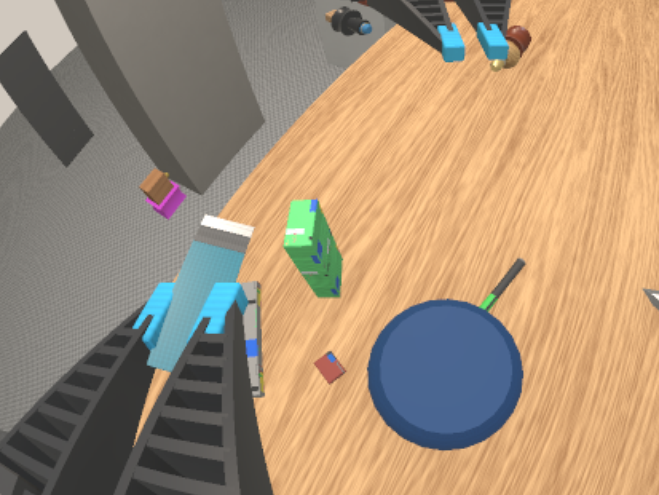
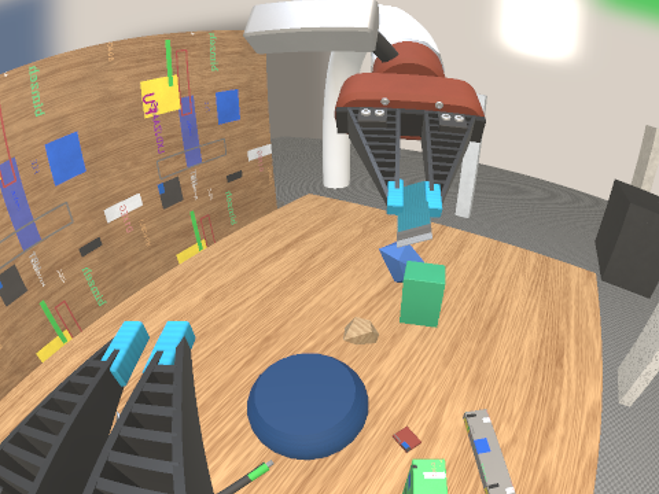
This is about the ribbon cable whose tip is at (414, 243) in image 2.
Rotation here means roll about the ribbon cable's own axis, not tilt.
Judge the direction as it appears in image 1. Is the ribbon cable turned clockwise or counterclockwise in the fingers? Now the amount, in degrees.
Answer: clockwise, 23°
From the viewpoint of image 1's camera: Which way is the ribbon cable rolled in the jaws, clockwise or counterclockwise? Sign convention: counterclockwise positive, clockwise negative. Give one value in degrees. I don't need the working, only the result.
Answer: -23
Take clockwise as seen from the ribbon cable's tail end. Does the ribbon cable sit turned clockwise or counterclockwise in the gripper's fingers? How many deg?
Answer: clockwise, 23°
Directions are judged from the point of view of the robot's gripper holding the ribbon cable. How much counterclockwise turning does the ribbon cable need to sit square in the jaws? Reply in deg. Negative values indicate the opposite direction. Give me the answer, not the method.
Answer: +23
